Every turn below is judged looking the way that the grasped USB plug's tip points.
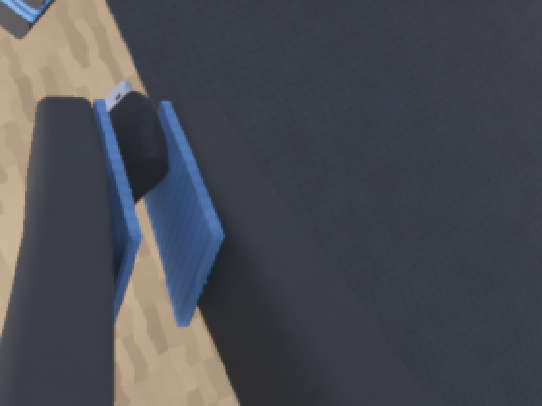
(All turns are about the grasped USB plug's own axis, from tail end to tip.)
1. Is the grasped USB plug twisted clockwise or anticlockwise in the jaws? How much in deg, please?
31° clockwise

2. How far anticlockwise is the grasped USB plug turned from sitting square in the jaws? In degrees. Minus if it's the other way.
-31

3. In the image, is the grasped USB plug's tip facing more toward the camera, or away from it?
Away
